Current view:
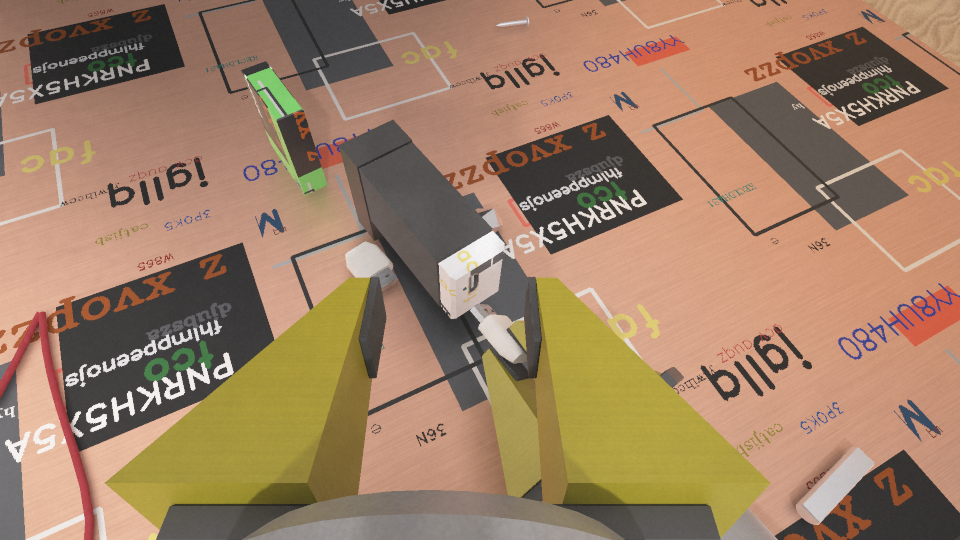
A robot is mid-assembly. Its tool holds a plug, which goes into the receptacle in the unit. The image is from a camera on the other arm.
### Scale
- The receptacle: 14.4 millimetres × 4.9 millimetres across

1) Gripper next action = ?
Twist the plug 38° clockwise, as seen from its tail end. Shift the plug 4.9 mm right. Then push it straight in.
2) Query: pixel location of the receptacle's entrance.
[473, 282]
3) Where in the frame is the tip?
[480, 307]
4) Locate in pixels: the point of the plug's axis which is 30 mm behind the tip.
[522, 356]
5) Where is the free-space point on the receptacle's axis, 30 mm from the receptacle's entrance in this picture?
[514, 330]
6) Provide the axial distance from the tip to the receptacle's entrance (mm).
11.2 mm
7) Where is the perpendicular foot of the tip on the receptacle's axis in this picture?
[488, 300]
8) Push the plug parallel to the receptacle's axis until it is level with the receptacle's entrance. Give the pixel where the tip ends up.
[465, 289]
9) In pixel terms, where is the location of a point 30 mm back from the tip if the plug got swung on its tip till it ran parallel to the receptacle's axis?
[522, 357]
